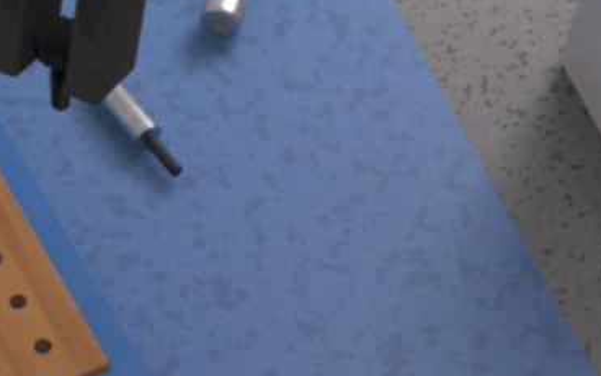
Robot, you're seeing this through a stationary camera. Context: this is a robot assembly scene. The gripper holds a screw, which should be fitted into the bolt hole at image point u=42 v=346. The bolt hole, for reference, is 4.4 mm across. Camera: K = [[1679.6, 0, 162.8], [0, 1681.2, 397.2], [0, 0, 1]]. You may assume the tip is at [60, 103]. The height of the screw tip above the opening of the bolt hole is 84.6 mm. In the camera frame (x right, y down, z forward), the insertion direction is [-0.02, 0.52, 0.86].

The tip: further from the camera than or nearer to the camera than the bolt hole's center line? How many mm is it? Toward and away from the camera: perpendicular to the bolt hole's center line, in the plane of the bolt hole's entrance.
Further, 1 mm
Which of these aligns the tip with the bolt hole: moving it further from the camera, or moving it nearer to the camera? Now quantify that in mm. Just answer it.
Nearer, 1 mm
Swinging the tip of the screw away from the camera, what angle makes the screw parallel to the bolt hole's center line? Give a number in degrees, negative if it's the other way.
-5
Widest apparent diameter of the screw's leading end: 21 px
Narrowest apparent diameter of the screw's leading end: 17 px
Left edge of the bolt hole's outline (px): [33, 346]
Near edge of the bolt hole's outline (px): [43, 354]
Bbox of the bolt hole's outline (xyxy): [33, 338, 52, 354]
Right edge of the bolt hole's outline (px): [52, 345]
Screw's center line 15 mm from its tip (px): [59, 55]
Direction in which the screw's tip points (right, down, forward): [-0.04, 0.44, 0.90]
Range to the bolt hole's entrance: 39.9 cm
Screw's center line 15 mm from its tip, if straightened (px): [58, 49]
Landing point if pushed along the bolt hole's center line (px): [71, 341]
